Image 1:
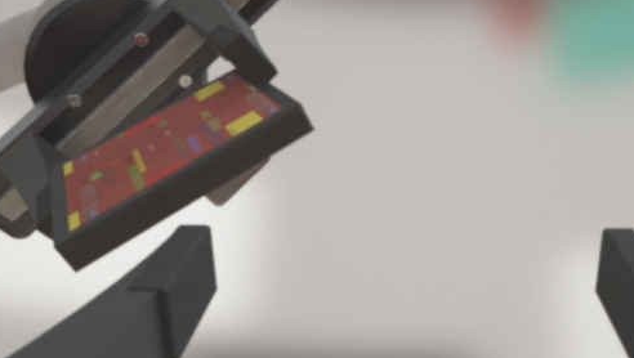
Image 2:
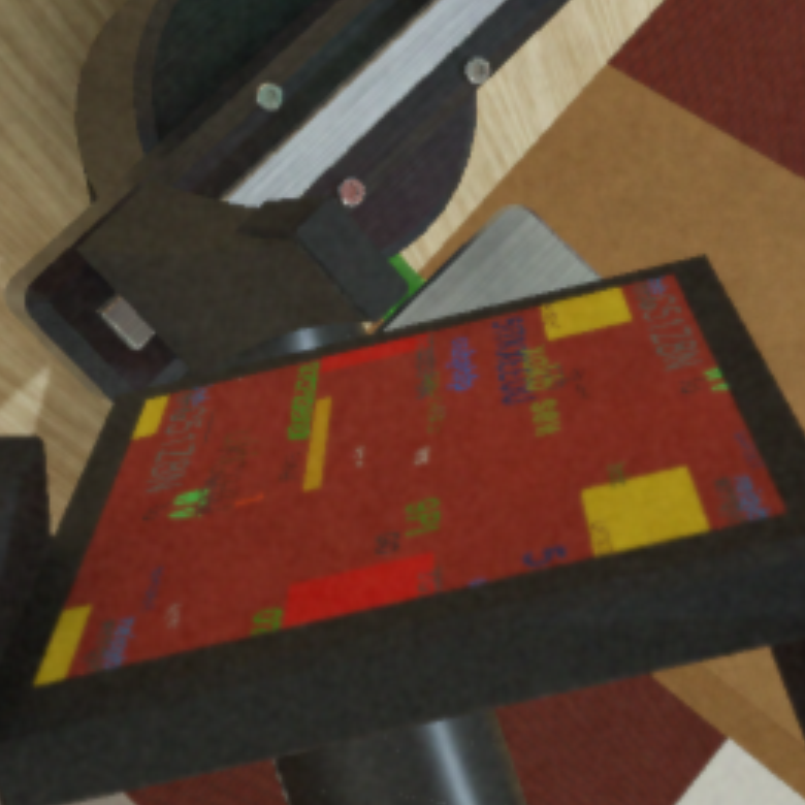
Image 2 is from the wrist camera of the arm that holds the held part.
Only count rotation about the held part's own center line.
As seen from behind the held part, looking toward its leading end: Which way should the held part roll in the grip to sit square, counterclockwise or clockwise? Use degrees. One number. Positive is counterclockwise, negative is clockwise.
-15

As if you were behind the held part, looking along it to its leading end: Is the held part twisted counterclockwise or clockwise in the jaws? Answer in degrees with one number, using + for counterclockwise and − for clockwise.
15

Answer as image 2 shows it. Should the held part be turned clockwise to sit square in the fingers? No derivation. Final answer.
Yes

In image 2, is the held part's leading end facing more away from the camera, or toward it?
Away
